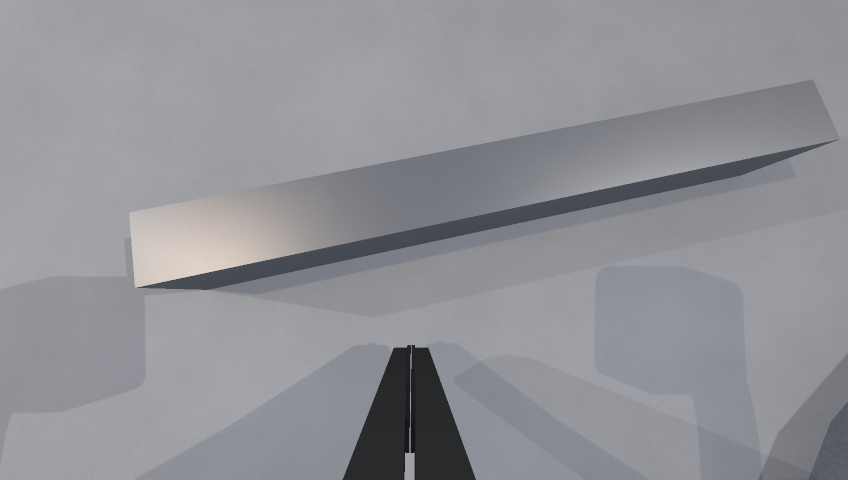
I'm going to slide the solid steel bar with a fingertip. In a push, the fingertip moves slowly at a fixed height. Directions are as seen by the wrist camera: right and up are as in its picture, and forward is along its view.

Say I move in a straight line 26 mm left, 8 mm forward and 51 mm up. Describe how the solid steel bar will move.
It slides, and turns clockwise by about 15° (seen from above).

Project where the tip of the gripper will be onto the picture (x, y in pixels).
(330, 186)

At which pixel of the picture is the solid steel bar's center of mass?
(494, 190)

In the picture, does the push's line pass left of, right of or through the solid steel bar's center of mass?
Left of it
